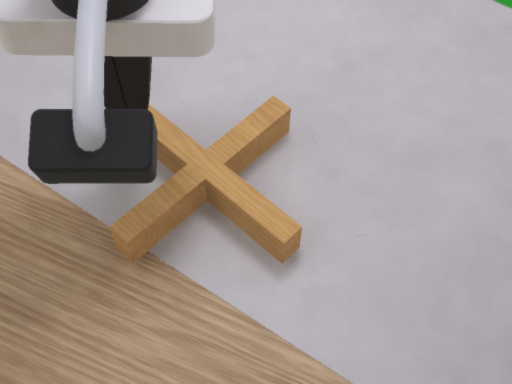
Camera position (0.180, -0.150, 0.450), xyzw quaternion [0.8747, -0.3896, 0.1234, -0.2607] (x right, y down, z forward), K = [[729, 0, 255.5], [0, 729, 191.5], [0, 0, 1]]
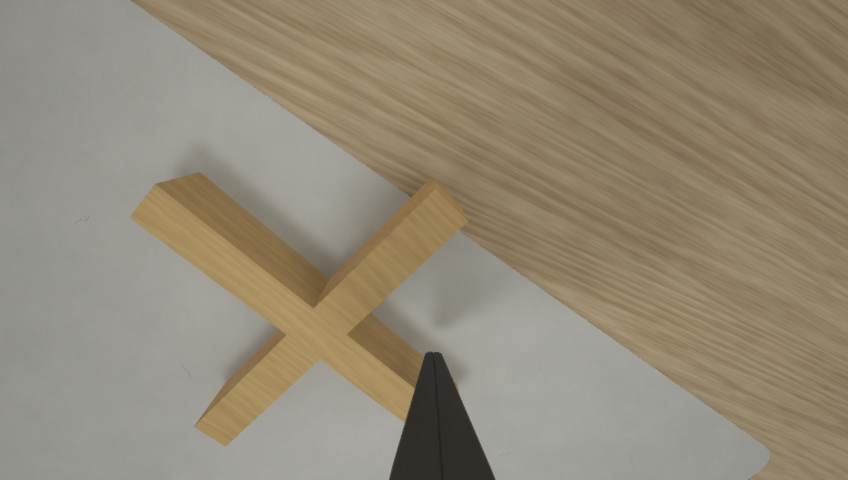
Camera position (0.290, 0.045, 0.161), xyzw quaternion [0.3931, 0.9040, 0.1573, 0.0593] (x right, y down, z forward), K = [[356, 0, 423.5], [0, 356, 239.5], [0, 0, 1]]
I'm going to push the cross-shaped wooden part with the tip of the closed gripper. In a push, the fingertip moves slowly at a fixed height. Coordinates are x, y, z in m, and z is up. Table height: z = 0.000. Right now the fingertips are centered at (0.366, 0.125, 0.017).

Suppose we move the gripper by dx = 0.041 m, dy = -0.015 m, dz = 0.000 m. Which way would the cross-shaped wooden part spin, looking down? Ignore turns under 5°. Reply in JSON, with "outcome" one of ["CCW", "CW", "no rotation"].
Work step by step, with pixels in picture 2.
The push goes from (433, 355) to (353, 388).
In picture 2, it goes mostly left.
The center of mass is at (324, 317).
The push's line passes below the center of mass.
Pushing left, below the center of mass, turns it clockwise.
Answer: {"outcome": "CW"}

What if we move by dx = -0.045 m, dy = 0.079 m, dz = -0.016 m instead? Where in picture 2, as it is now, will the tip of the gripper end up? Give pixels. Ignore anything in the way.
(592, 367)

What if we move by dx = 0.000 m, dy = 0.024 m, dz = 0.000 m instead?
(467, 382)
